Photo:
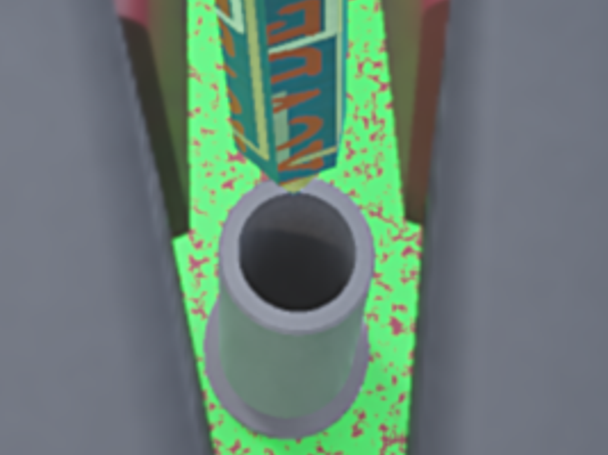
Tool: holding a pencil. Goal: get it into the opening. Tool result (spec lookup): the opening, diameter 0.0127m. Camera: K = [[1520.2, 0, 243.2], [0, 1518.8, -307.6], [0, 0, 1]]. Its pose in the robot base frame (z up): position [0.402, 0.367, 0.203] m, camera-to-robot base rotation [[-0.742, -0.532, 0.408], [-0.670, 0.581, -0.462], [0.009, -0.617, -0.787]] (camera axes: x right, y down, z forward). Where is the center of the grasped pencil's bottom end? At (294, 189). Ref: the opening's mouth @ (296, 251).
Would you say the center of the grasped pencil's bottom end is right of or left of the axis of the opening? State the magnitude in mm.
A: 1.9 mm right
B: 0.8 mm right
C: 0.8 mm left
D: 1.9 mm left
C

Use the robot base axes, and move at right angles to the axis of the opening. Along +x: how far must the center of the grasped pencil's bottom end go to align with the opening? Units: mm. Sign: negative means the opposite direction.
1.9

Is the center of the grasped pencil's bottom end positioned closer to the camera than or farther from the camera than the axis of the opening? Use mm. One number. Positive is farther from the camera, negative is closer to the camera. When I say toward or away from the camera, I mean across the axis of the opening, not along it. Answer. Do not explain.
-4.5

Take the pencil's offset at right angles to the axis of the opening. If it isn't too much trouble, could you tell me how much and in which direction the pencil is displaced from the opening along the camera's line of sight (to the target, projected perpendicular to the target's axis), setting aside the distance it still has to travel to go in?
4.5 mm toward the camera

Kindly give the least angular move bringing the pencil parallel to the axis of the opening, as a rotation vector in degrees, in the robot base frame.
[2, -3, 0]

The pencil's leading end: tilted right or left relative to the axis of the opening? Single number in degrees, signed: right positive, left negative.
3

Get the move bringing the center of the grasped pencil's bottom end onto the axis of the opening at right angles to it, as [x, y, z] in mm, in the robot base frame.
[1.9, -4.2, 0.0]
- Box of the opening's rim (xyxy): [237, 192, 356, 312]
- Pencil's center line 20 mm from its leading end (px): (288, 96)
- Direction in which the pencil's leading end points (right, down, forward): [0.05, 0.62, 0.78]
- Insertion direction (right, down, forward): [-0.01, 0.62, 0.79]
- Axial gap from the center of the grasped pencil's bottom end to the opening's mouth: 30.4 mm
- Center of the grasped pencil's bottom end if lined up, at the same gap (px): (308, 142)
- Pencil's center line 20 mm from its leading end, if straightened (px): (303, 98)
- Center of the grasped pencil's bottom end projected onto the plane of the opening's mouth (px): (284, 293)
